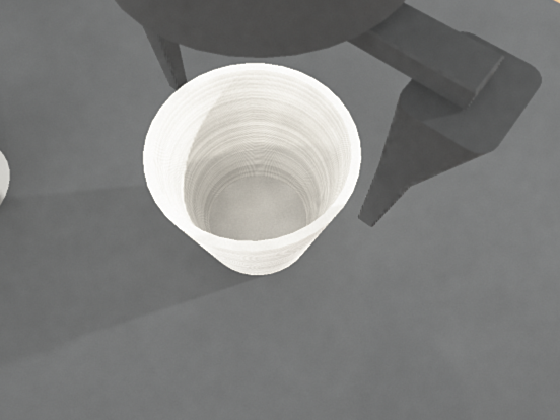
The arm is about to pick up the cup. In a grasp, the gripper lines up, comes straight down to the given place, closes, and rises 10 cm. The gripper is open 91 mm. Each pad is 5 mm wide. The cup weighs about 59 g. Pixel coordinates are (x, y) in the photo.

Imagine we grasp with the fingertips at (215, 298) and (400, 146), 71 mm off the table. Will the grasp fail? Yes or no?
Yes
